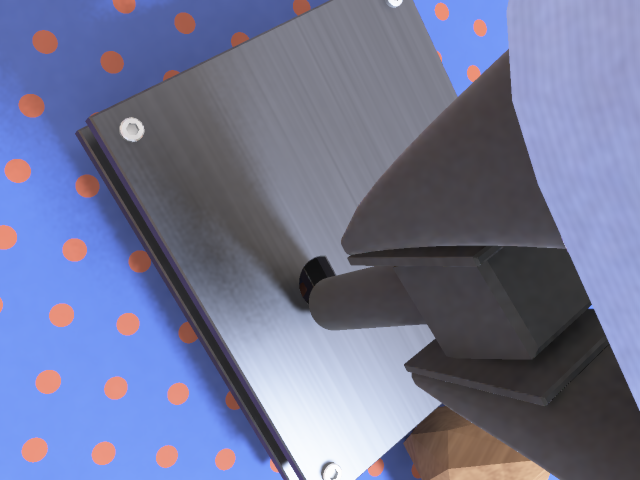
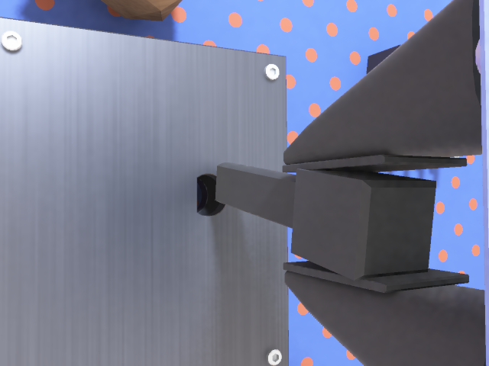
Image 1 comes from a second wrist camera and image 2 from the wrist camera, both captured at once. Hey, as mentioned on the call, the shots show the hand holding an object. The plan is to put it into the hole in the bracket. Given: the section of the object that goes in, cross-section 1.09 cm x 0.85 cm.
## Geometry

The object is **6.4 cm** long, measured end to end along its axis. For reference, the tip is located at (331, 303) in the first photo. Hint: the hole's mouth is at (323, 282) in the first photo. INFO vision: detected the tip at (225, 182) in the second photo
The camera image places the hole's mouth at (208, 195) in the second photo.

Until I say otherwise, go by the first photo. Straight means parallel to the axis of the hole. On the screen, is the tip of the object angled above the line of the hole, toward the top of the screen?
No
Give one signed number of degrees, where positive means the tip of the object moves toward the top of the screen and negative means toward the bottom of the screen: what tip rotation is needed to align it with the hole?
7
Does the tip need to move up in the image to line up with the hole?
yes
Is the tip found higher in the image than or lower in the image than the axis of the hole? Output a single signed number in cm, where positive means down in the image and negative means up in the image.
0.4
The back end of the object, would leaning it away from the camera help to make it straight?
Yes
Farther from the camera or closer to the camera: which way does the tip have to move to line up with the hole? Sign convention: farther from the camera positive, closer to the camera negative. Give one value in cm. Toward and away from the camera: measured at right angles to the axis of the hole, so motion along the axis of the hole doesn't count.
0.0
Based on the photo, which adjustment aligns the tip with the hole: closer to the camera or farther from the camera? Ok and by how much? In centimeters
0.0 cm
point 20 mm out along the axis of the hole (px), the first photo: (373, 286)
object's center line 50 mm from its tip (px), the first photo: (477, 281)
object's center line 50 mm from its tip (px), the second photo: (345, 215)
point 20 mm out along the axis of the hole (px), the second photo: (242, 194)
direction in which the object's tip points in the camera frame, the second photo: [-0.46, -0.12, 0.88]
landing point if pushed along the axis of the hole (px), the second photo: (218, 183)
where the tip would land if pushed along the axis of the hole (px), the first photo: (320, 302)
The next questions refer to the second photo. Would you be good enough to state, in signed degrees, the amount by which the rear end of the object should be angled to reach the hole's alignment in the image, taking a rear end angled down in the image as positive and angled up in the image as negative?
-8°
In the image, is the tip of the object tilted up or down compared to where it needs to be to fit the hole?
up
